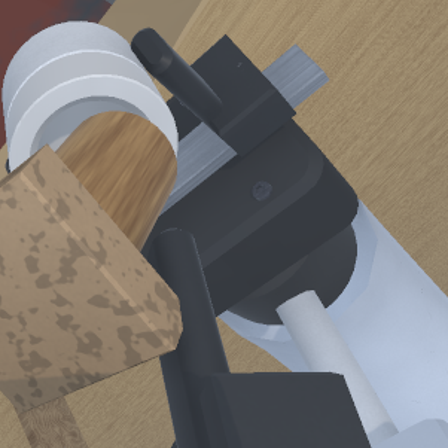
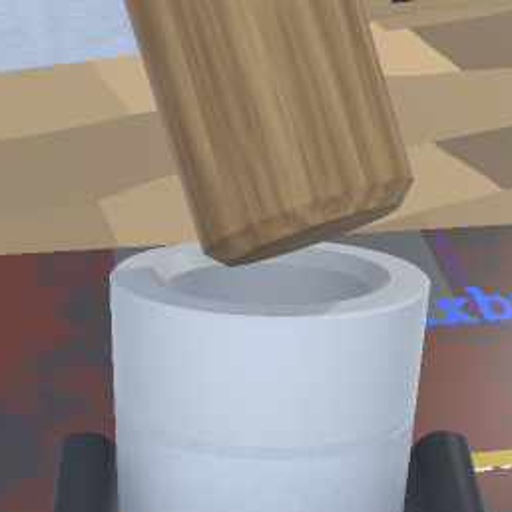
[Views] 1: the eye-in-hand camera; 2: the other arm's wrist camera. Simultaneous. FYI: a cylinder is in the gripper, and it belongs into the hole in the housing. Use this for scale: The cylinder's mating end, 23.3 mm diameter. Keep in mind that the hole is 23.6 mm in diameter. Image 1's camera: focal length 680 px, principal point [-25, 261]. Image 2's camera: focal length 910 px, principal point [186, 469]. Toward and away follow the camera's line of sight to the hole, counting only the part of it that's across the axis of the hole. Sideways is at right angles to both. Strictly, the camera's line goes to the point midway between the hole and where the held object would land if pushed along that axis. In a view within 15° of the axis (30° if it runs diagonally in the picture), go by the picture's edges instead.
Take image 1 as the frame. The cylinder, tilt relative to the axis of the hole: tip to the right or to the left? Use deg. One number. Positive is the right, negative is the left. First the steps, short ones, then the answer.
Tip at [121, 161]
50 mm back along its center line: [27, 299]
If it were straight, that would be at [184, 320]
The difference has a component of 140.5 px to the left
At about 6.78 px/mm, that's 140.5 / 6.78 = 20.7 mm
Its back end leans asin(20.7 / 50) = 24° that way, so its tip points to the right
=> +24
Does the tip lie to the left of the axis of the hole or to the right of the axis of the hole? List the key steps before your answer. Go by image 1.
Tip at [121, 161], hole at [93, 156]
Gap along the axis ≈ 4.5 mm
Pushed straight in, it lands at [118, 151]
Its miss has a component of 25.0 px to the right
Scale that way ≈ 4.86 px/mm
Offset = 25.0 / 4.86 = 5.1 mm
=> right
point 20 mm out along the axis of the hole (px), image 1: [109, 205]
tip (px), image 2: [312, 236]
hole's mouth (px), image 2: [268, 271]
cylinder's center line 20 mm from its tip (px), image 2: [256, 52]
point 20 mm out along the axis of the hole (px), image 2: [275, 78]
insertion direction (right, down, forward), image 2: [0.00, 0.90, 0.44]
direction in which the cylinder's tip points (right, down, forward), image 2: [0.31, 0.95, 0.10]
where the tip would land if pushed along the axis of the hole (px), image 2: [309, 278]
